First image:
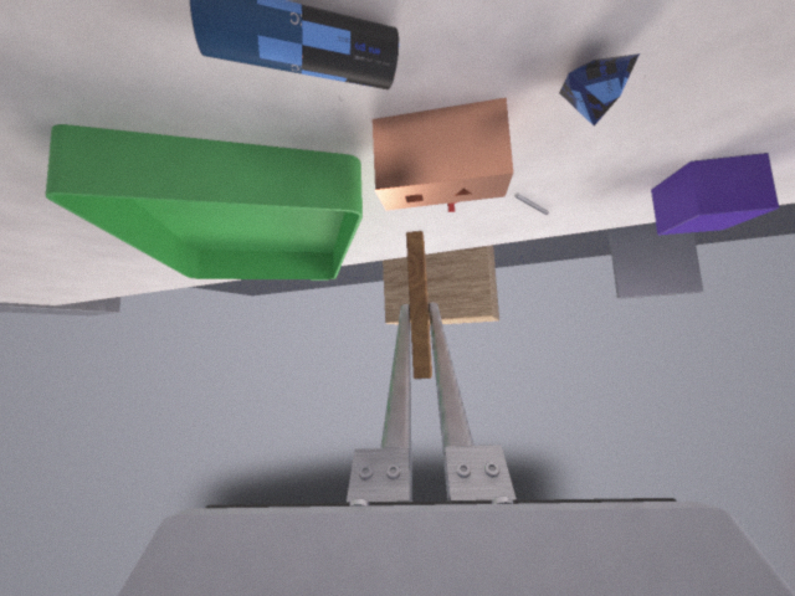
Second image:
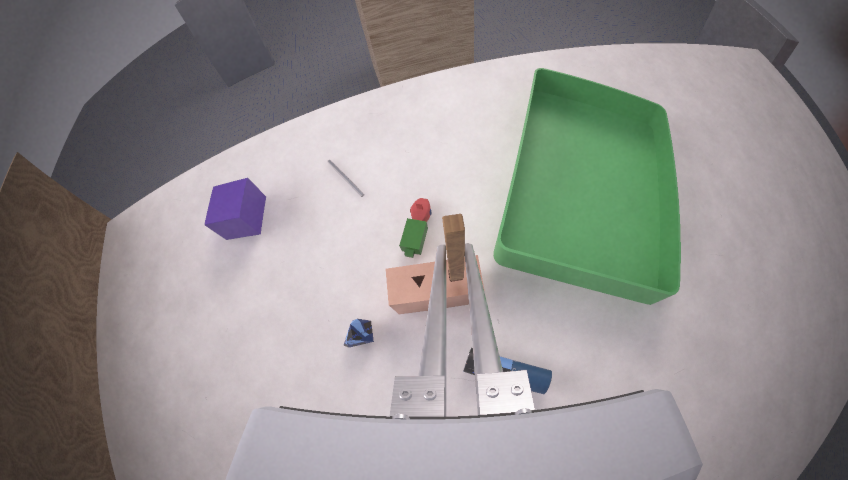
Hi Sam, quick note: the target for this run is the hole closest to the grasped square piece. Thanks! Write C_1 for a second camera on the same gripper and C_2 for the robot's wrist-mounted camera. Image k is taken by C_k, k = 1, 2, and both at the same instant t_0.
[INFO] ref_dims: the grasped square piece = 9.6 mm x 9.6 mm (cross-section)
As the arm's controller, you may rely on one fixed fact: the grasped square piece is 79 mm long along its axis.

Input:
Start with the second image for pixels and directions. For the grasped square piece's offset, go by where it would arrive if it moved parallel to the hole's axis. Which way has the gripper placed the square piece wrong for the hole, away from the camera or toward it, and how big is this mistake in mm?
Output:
Toward the camera, 5.9 mm.
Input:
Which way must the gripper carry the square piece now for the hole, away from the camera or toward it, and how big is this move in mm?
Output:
Away from the camera, 5.9 mm.
